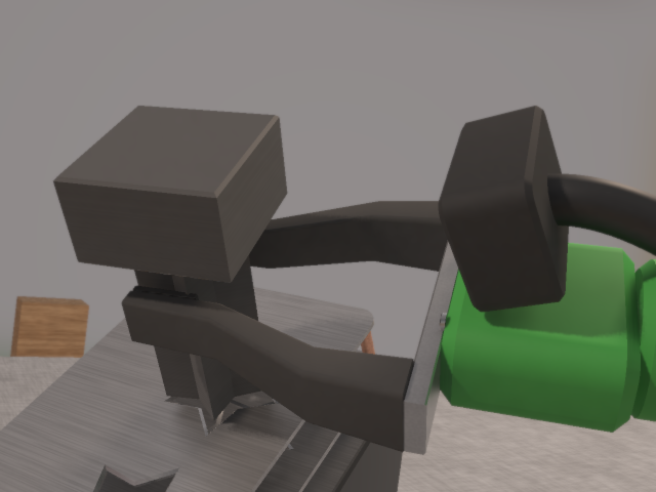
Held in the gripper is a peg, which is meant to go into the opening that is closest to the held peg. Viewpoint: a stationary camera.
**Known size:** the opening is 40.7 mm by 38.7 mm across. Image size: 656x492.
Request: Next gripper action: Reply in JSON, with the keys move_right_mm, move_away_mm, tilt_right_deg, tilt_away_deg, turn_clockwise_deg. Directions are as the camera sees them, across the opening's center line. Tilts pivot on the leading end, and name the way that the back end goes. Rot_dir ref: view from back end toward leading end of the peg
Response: {"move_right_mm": 1.8, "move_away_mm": -2.0, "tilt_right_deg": -6, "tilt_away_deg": 4, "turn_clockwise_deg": 13}
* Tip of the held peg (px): (219, 380)
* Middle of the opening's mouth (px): (226, 387)
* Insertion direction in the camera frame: [0.18, 0.83, 0.53]
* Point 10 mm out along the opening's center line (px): (219, 367)
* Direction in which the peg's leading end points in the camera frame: [0.06, 0.82, 0.57]
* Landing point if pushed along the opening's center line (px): (220, 385)
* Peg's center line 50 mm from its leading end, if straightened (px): (180, 268)
